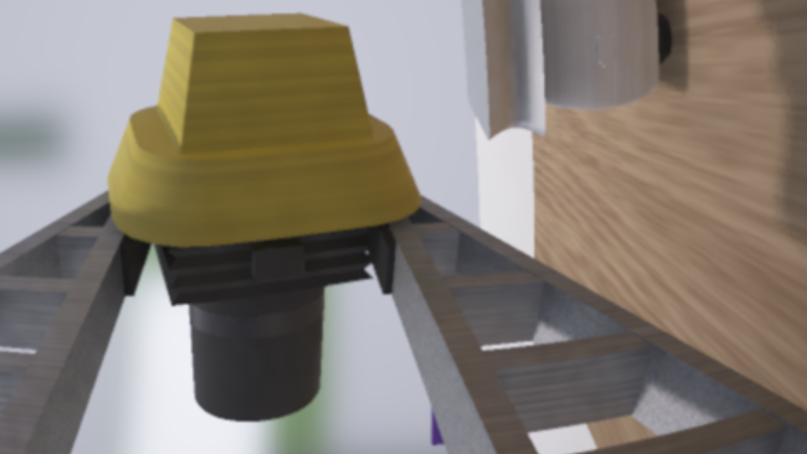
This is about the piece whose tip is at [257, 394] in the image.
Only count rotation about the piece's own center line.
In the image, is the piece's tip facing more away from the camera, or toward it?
Away

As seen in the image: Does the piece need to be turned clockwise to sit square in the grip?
Yes

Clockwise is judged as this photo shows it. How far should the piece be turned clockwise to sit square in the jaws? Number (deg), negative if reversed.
15
